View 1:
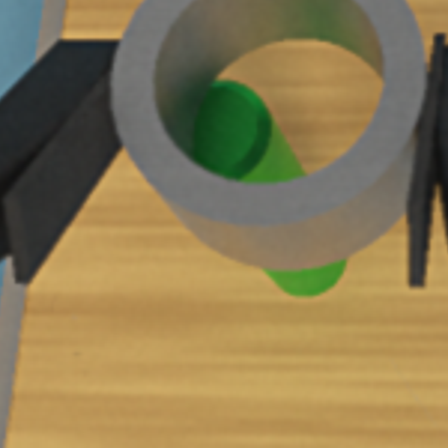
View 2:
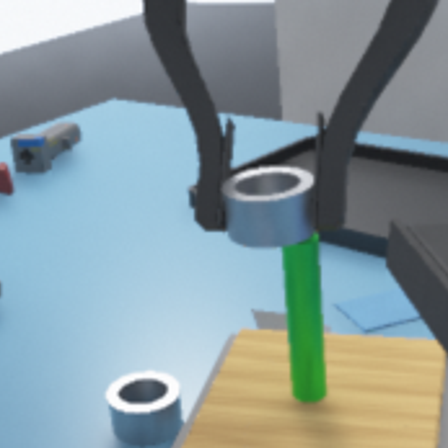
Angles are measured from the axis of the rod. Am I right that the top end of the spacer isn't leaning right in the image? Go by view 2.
Yes
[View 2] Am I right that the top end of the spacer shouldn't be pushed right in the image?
No
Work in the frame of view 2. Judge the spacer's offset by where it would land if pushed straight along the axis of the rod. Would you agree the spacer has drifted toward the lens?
No
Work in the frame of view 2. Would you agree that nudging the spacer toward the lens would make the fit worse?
No
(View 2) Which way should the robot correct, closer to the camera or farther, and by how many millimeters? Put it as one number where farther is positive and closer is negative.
-2 mm
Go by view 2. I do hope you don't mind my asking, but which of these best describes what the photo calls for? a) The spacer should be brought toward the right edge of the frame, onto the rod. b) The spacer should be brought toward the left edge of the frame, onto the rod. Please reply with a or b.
a
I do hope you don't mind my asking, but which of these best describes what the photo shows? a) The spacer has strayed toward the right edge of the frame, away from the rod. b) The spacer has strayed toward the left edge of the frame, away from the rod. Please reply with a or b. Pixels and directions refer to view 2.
b
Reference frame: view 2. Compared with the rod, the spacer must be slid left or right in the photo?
Right
